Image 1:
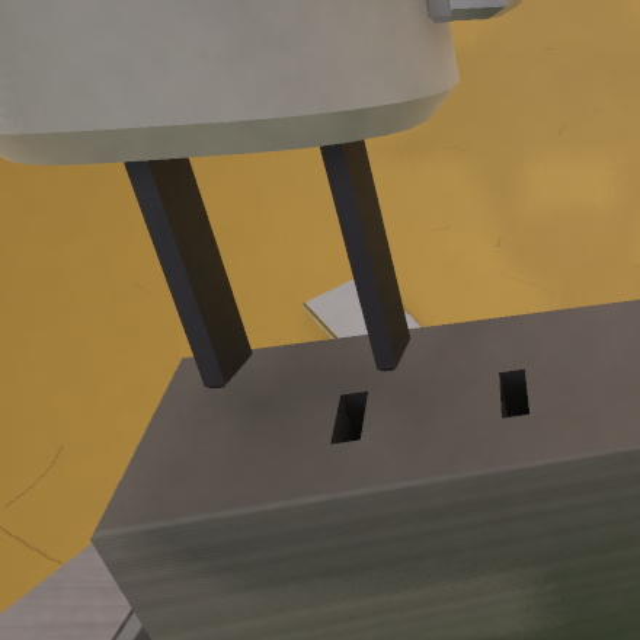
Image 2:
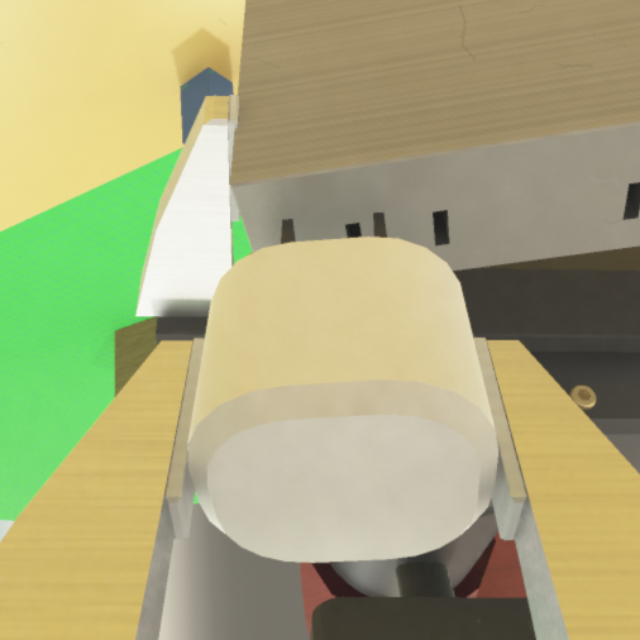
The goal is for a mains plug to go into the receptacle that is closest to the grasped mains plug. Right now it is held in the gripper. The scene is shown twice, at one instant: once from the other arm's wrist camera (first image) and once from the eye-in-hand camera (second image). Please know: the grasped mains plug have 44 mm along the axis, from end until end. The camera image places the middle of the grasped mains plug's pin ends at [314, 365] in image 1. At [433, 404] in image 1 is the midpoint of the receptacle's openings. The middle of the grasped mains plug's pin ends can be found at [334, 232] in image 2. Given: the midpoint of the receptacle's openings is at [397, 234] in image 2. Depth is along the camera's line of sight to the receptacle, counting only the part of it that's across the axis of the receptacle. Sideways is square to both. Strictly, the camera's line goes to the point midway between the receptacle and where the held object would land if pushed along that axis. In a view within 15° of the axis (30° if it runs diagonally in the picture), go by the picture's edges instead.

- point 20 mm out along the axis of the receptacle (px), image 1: [368, 159]
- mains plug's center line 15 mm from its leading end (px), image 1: [259, 177]
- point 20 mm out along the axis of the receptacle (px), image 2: [412, 341]
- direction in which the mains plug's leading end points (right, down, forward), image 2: [0.01, -0.62, 0.78]
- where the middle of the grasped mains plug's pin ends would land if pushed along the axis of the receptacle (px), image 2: [333, 220]
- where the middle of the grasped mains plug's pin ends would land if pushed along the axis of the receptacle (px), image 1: [323, 391]

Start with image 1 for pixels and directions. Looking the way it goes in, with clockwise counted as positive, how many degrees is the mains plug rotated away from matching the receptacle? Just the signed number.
+5

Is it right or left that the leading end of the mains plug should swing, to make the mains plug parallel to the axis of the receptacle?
right

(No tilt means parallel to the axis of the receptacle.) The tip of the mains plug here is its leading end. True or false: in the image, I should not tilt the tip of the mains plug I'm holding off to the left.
True

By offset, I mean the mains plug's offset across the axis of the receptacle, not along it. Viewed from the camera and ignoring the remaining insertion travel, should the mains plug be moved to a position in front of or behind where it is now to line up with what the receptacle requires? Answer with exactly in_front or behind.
in_front

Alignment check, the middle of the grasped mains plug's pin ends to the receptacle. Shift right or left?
right

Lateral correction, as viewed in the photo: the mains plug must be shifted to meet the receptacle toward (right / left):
Right

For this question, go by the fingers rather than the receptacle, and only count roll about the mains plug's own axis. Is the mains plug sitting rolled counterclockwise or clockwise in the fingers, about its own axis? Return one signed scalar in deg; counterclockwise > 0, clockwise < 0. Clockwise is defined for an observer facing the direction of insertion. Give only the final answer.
5

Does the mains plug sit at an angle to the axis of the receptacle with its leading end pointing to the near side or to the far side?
near side

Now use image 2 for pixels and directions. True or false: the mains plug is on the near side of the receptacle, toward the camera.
True

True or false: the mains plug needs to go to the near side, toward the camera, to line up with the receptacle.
False
